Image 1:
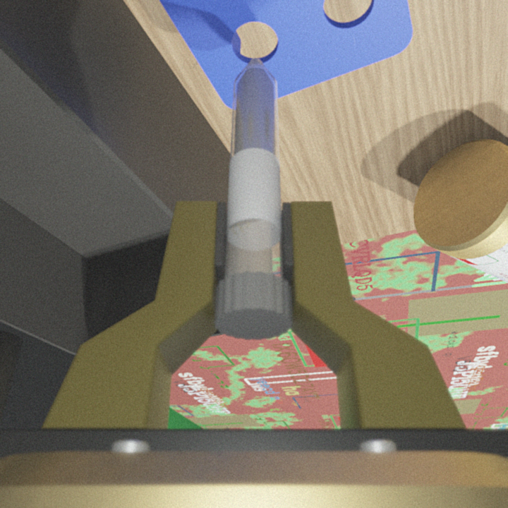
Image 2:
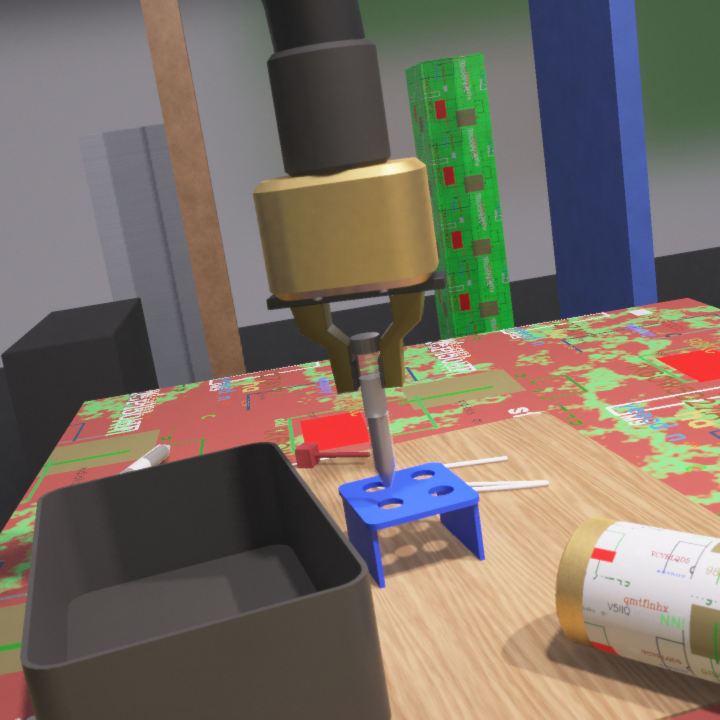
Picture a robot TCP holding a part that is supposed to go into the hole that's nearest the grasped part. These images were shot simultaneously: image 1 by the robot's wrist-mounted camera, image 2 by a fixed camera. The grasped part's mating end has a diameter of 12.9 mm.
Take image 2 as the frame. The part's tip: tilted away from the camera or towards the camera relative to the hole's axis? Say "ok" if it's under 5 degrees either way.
ok
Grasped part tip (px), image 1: [255, 62]
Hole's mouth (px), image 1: [254, 44]
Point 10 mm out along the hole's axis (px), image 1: [255, 63]
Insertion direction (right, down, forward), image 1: [0.00, -0.84, 0.54]
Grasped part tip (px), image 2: [388, 487]
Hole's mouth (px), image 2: [390, 503]
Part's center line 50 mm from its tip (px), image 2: [374, 402]
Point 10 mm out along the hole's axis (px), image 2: [388, 486]
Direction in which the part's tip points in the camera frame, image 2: [0.15, 0.96, 0.23]
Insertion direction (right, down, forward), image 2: [0.15, 0.96, 0.23]
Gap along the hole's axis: 9 mm
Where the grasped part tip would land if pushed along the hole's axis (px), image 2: [390, 503]
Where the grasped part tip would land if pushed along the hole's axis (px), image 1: [255, 44]
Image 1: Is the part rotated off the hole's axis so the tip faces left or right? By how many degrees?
0 degrees
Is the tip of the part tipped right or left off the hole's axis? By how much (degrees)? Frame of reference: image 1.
0 degrees
